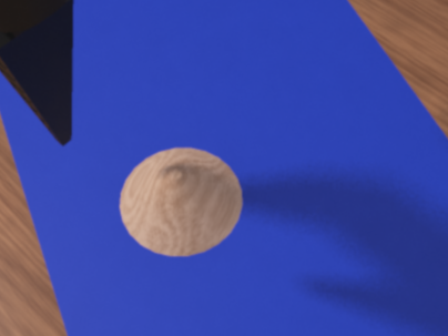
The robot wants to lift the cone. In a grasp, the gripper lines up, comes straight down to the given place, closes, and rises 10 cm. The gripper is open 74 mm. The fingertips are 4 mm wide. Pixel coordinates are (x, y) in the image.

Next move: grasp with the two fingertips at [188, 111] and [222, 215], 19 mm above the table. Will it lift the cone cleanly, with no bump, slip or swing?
No
